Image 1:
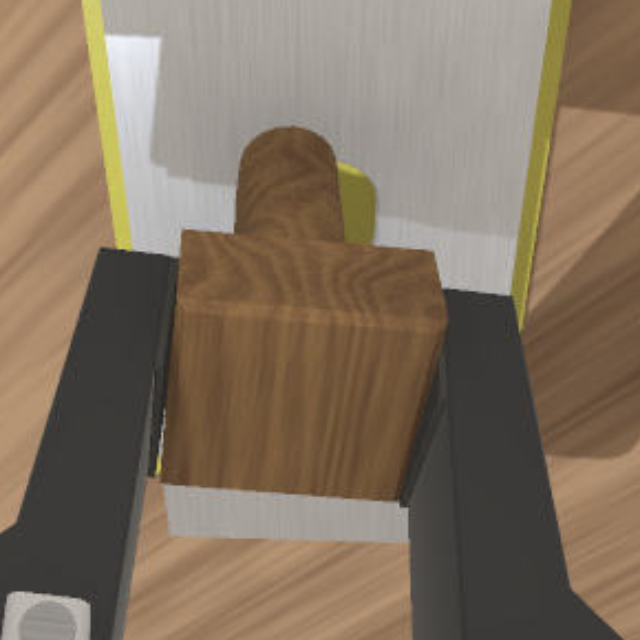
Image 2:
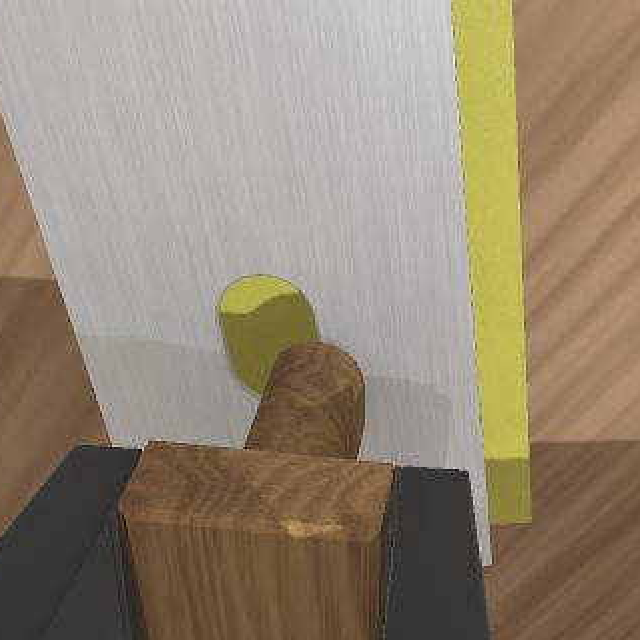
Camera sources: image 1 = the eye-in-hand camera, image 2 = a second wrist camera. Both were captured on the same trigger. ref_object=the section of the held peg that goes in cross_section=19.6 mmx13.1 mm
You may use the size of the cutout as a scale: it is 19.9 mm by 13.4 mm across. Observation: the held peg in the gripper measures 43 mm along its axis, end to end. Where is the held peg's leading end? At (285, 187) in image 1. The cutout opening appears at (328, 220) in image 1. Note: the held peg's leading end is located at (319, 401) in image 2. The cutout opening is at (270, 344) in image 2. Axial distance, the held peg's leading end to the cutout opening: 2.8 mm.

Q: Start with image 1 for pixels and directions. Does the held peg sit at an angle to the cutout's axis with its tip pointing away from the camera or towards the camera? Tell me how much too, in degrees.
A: 3° away

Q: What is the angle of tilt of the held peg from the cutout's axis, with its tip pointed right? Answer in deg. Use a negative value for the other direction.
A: -3

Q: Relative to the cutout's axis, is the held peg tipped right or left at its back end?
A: right

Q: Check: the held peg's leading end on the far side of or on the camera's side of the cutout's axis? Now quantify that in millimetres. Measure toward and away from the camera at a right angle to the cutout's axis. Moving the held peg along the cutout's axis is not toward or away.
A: 8 mm to the camera's side

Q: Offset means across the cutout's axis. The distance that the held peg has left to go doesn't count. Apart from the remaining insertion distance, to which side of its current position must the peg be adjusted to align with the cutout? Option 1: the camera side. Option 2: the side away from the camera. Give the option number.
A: 2
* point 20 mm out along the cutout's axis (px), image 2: (245, 419)
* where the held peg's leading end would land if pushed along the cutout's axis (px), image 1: (285, 175)
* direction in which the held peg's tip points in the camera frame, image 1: [0.02, -0.58, 0.81]
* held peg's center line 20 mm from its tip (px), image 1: (289, 279)

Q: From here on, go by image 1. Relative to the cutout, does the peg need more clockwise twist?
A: No.

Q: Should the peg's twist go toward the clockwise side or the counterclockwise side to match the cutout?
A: counterclockwise
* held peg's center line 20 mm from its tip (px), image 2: (293, 489)
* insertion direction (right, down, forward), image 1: [0.07, -0.63, 0.78]
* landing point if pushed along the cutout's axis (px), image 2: (321, 391)
